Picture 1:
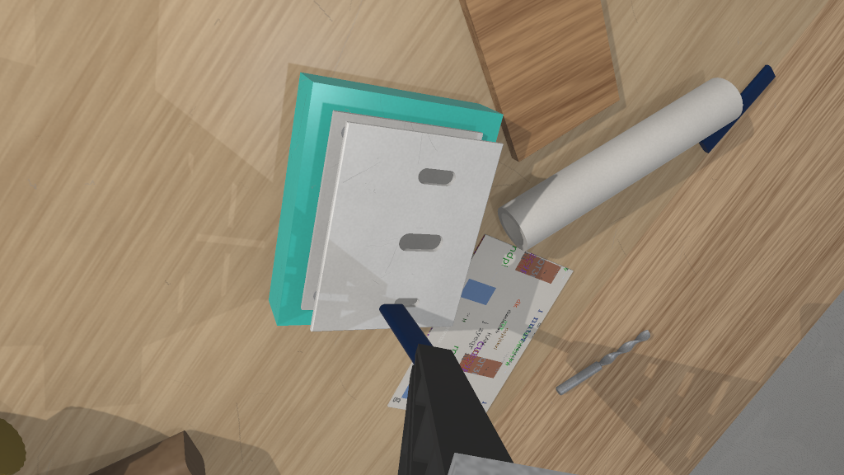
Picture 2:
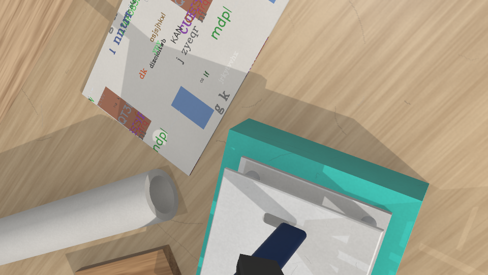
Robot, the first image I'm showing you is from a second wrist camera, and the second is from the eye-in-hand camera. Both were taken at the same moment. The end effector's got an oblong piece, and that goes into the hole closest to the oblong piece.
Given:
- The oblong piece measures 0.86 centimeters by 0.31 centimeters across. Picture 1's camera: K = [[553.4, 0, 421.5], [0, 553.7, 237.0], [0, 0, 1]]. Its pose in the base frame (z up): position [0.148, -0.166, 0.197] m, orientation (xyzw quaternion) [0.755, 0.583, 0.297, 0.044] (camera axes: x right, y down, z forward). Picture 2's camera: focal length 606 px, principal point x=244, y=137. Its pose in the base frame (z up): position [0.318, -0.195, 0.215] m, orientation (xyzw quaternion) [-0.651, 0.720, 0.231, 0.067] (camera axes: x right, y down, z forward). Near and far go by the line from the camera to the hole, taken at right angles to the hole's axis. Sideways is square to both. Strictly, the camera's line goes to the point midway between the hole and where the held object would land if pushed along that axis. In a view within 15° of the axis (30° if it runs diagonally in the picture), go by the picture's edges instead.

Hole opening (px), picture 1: x=407, y=302
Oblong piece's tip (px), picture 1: x=391, y=308
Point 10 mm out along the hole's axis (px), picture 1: x=419, y=319
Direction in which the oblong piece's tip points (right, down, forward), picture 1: [-0.40, -0.41, 0.82]
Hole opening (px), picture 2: x=275, y=221
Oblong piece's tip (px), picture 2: x=292, y=231
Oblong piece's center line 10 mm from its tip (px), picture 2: x=281, y=245
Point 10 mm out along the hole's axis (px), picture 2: x=263, y=234
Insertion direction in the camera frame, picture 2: [0.40, -0.25, 0.88]
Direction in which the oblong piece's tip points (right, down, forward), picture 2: [0.40, -0.25, 0.88]
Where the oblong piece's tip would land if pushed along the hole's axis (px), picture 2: x=295, y=228
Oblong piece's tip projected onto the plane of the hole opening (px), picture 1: x=389, y=304
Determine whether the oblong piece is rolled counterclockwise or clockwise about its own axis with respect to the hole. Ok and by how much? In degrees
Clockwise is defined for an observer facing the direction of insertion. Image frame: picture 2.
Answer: 0°
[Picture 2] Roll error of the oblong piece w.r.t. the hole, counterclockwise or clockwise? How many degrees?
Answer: 0°
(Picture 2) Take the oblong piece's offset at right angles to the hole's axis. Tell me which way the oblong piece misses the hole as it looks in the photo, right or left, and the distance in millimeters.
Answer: Right, 5 millimeters
